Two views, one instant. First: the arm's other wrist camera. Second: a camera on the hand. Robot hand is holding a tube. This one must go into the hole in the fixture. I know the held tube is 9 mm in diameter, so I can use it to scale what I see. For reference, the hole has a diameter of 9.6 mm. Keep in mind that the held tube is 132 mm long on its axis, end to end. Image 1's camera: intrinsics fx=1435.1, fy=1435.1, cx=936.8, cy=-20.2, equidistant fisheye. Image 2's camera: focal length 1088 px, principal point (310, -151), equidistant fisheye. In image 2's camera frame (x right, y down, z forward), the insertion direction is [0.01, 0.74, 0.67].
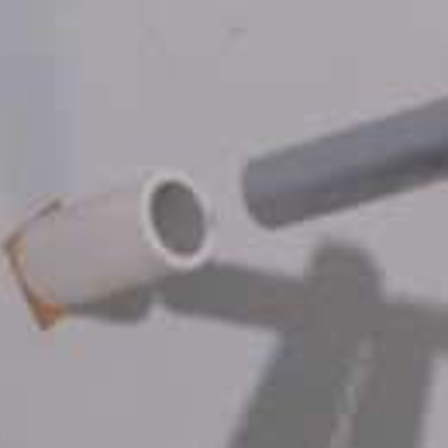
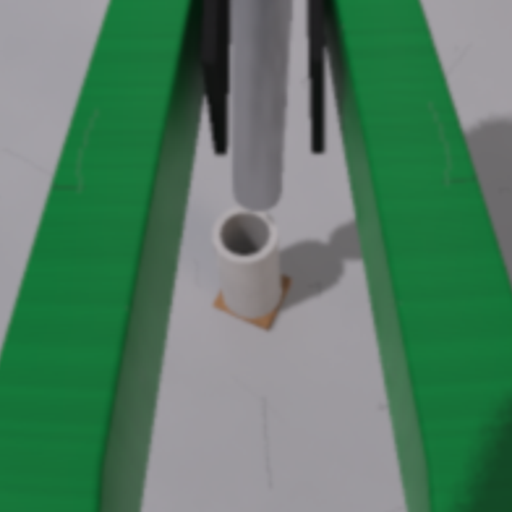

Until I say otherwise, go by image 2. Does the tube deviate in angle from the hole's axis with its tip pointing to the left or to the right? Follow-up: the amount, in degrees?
3.5 degrees left
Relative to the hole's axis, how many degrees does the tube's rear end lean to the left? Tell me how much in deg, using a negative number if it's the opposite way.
-3.5
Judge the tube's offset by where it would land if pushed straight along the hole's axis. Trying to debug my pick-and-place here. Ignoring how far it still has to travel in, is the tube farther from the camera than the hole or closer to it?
Farther
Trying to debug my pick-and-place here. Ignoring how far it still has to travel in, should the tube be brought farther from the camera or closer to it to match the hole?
Closer
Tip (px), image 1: (265, 193)
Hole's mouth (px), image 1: (178, 218)
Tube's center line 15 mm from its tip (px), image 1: (359, 164)
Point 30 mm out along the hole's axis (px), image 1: (352, 157)
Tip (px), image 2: (257, 191)
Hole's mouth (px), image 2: (244, 234)
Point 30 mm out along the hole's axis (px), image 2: (235, 152)
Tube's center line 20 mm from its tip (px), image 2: (258, 130)
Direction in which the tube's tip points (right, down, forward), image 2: [-0.05, 0.76, 0.65]
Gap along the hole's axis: 12.0 mm
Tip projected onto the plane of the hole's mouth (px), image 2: (260, 221)
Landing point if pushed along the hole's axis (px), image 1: (200, 215)
